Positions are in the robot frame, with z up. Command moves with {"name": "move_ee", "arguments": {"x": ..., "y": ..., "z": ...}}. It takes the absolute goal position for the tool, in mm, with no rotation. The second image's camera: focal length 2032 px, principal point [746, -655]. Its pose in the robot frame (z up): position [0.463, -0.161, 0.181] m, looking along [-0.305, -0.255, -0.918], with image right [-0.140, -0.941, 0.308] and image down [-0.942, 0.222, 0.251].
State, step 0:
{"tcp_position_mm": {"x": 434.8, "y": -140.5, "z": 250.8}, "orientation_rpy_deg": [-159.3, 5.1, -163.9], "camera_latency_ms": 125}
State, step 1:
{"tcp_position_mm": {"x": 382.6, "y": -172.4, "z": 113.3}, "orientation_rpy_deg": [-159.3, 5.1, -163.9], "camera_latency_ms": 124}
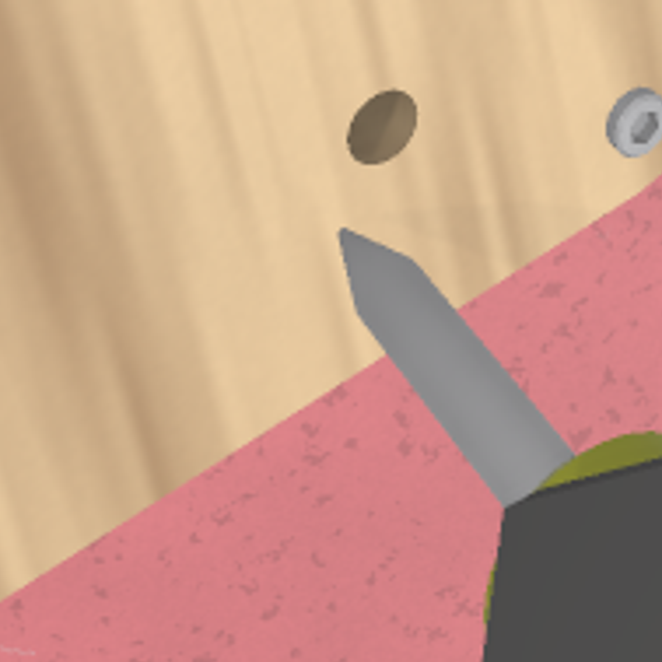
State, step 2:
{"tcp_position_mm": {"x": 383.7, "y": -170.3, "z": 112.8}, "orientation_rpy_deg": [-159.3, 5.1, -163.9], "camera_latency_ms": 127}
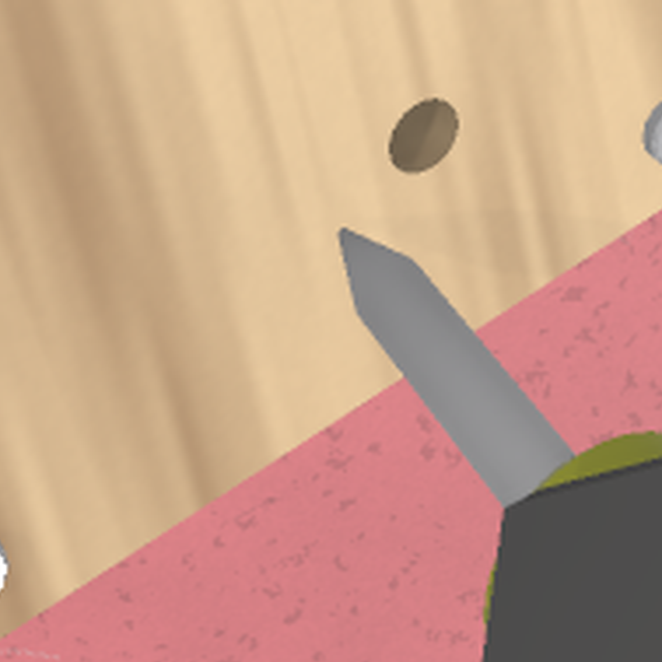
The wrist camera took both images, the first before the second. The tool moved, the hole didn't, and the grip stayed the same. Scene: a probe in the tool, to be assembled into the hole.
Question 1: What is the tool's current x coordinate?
383.7 mm

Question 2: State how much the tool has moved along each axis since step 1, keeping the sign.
{"x": 1.1, "y": 2.1, "z": -0.5}

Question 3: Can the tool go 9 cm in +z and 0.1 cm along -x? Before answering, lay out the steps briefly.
Now at {"x": 383.7, "y": -170.3, "z": 112.8}
Move by {"x": -1.0, "y": 0.0, "z": 90.0}
x: 383.7 - 1.0 = 382.7
y: -170.3 + 0.0 = -170.3
z: 112.8 + 90.0 = 202.8
=> {"name": "move_ee", "arguments": {"x": 382.7, "y": -170.3, "z": 202.8}}
